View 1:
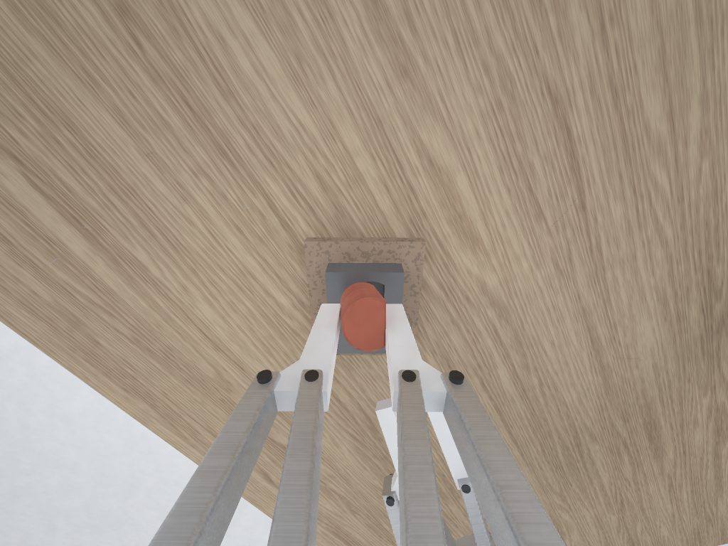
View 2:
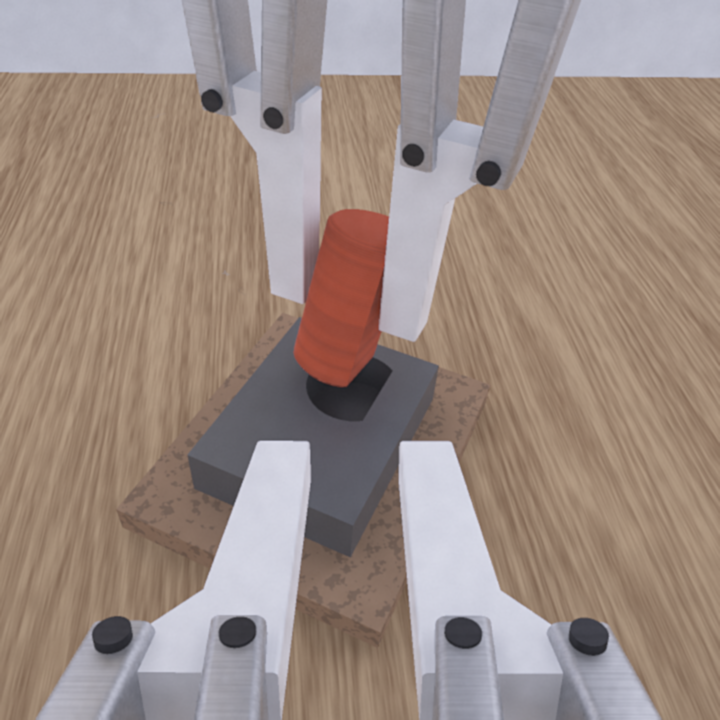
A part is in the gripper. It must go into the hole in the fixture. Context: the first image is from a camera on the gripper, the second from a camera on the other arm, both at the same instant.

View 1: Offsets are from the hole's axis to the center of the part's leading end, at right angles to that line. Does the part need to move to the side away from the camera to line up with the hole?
Yes
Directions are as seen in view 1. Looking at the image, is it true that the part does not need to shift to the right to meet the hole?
No
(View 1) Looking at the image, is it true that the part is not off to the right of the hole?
Yes
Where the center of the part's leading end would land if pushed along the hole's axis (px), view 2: (336, 375)
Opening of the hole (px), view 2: (352, 385)
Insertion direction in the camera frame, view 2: [-0.05, 0.71, 0.70]
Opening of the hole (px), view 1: (371, 300)
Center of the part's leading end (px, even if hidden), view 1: (361, 302)
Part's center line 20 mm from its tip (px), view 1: (365, 312)
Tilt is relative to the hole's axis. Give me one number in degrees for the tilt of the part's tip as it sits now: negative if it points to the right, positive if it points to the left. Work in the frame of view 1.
+6°
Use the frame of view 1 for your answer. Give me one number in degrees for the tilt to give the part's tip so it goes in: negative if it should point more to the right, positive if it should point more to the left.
-6°
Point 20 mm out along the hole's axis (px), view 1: (372, 320)
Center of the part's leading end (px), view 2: (336, 363)
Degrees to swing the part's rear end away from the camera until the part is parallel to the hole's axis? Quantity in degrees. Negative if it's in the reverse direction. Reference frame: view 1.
16
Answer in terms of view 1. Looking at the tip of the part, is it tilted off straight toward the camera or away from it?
Away
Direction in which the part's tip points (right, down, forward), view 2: [-0.26, 0.82, 0.51]
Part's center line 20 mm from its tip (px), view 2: (356, 299)
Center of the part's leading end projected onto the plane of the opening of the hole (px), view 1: (361, 298)
